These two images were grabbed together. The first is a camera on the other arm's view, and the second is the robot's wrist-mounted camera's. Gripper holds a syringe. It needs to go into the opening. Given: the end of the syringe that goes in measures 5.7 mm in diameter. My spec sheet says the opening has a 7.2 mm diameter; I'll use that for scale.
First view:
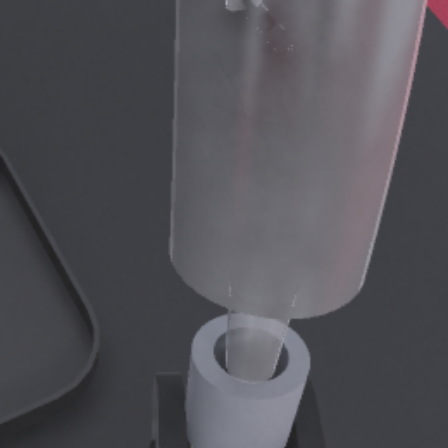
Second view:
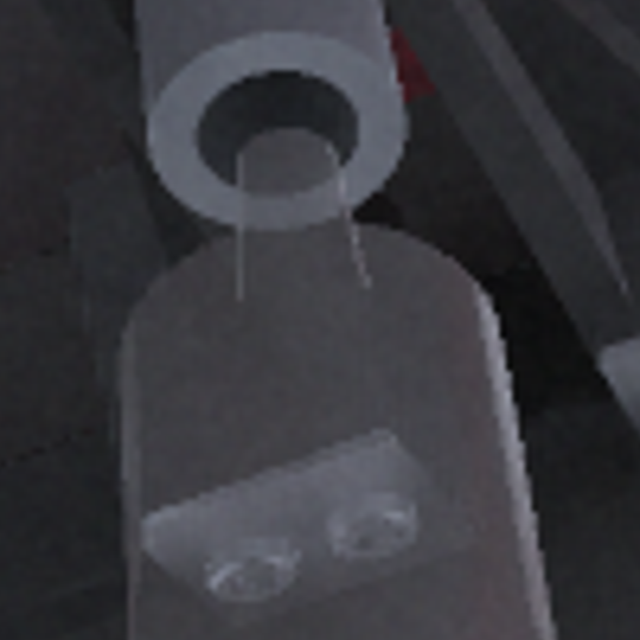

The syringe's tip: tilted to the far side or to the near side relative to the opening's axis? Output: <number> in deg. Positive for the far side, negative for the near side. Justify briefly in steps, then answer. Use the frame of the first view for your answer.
Tip at (250, 365)
30 mm back along its center line: (296, 41)
If it were straight, that would be at (306, 43)
The difference has a component of 0.7 px to the far side
At about 4.33 px/mm, that's 0.7 / 4.33 = 0.2 mm
Its tail end leans asin(0.2 / 30) = 0° that way
Answer: 0
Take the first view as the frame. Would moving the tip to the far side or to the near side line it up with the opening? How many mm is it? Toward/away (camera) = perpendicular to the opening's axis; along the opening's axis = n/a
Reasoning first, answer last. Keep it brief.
The first view: tip at (250, 365), opening at (251, 353)
The second view: tip at (286, 166), opening at (277, 134)
Let g be the gap along the axis, d the offset away from the first view's camera, and s the offset to the right in the first view
s ≈ 0.1 mm
In the first view it looks -1.1 mm out along the axis: 0.71 g + 0.7 d = -1.1
In the second view it looks 1.5 mm out along the axis: 0.63 g - 0.77 d - 0.03 s = 1.5
Solving: g = 0.2 mm, d = -1.8 mm
Answer: 1.8 mm to the far side
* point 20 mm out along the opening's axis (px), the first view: (286, 165)
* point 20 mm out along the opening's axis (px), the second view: (327, 458)
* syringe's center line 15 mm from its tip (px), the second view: (314, 401)
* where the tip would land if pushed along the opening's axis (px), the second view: (286, 163)
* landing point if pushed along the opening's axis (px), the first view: (249, 366)
